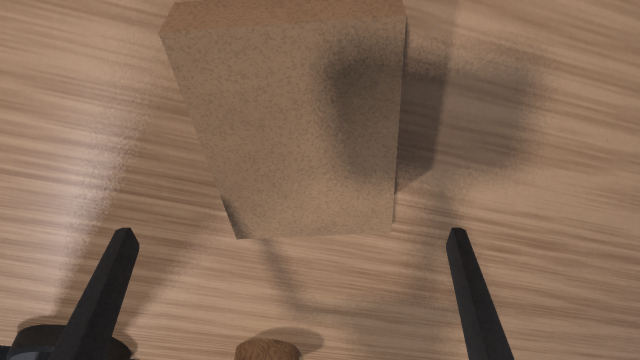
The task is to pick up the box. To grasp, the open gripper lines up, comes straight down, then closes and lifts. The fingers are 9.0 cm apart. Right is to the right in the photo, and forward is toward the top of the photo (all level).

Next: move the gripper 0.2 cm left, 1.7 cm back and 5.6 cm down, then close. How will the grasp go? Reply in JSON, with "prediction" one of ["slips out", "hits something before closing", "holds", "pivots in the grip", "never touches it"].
{"prediction": "holds"}

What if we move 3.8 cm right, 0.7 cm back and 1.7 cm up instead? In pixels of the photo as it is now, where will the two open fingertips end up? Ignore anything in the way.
(263, 302) and (596, 302)

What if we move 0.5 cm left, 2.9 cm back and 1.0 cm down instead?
(154, 260) and (410, 260)
